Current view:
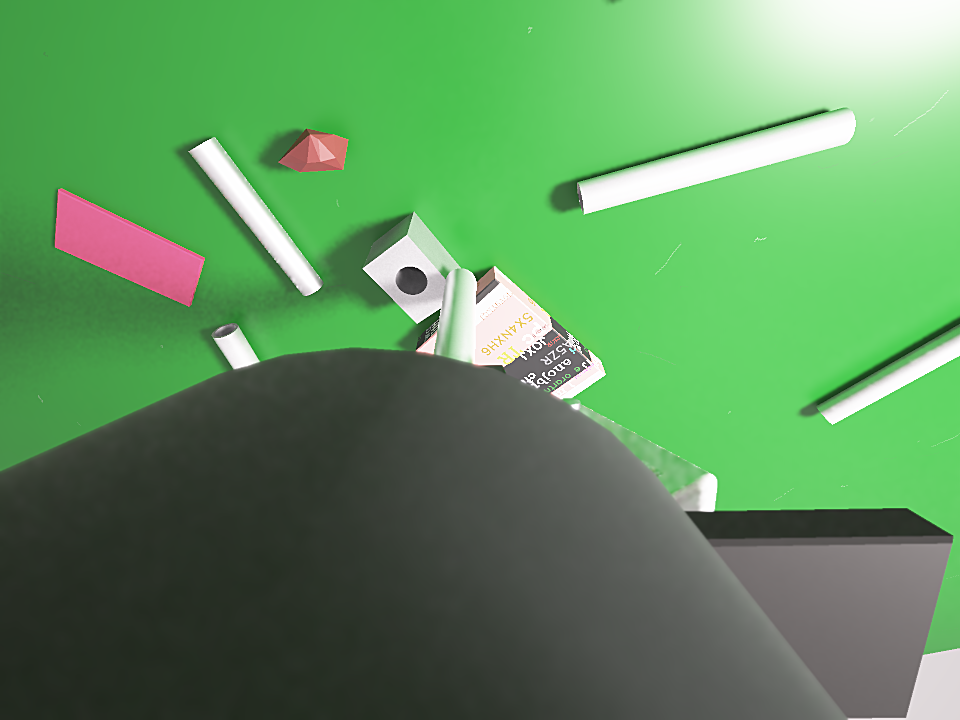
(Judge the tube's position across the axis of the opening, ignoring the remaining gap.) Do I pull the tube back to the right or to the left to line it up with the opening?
left
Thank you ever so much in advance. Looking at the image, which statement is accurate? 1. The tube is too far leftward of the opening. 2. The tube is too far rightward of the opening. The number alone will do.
2
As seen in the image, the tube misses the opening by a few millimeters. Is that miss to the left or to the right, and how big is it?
To the right, 22.2 mm
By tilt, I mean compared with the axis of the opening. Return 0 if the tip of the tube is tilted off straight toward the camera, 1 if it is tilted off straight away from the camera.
1
